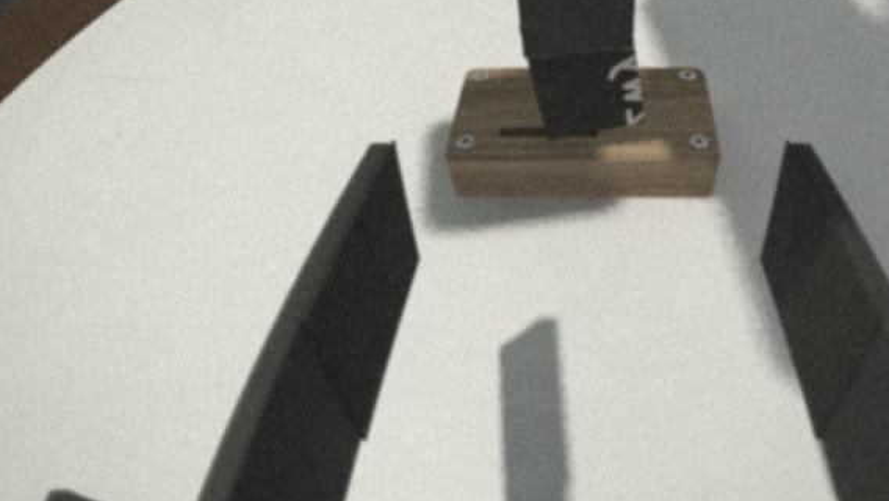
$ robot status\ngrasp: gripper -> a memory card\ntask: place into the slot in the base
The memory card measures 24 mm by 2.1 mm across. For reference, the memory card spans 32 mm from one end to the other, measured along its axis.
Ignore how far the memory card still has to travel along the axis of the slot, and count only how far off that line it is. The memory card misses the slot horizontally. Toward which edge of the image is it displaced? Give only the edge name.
right

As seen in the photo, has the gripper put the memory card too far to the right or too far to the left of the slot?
It has put it too far to the right.

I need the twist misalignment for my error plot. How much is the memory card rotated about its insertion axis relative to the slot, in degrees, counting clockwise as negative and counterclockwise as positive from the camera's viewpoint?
9°

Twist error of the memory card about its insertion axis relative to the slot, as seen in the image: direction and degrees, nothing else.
counterclockwise 9°

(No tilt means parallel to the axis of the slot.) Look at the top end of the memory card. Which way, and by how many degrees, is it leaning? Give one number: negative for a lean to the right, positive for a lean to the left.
+8°

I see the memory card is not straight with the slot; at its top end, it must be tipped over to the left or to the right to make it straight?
It must be tipped to the right.

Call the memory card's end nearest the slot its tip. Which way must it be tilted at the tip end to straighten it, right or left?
left

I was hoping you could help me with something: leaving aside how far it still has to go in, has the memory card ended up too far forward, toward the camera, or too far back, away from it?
forward

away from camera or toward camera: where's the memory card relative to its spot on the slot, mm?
toward camera, 5.3 mm

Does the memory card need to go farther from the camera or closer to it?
Farther from the camera, by 5.3 mm.

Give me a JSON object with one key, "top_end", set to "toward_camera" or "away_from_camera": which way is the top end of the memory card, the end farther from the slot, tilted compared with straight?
{"top_end": "away_from_camera"}
